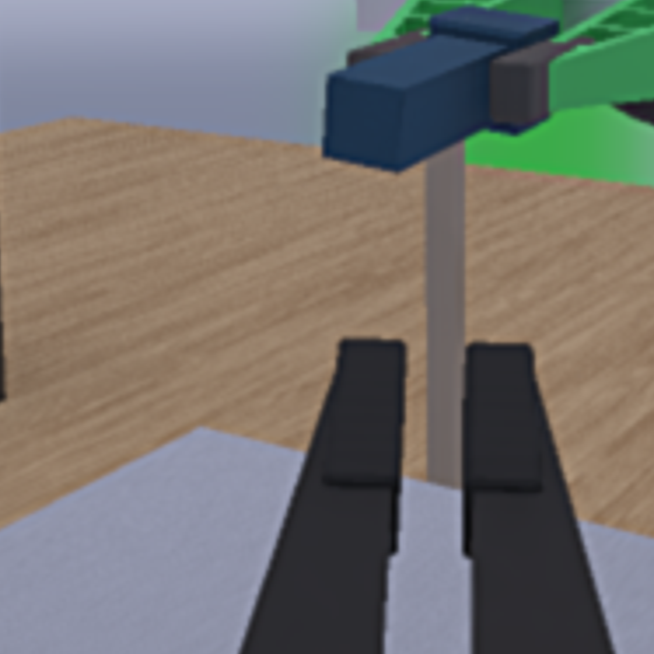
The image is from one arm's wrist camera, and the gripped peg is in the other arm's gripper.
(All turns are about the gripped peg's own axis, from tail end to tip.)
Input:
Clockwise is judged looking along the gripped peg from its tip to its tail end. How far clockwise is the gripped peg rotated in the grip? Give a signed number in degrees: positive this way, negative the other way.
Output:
6

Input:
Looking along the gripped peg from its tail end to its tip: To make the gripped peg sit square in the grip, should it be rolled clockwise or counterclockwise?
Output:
clockwise

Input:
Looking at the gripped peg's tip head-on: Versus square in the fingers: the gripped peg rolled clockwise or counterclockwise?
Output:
clockwise

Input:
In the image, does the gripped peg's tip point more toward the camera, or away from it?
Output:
toward
